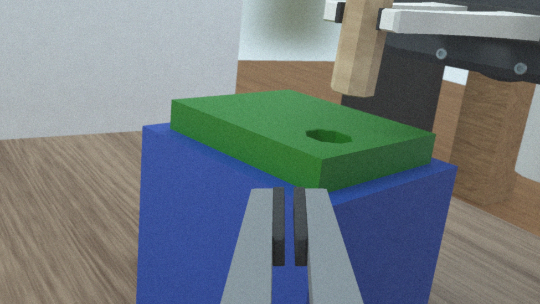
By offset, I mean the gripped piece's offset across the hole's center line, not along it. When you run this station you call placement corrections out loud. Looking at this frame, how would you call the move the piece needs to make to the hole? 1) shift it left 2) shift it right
1
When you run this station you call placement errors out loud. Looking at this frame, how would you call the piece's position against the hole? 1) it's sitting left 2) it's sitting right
2
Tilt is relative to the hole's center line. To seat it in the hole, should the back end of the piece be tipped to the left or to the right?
left
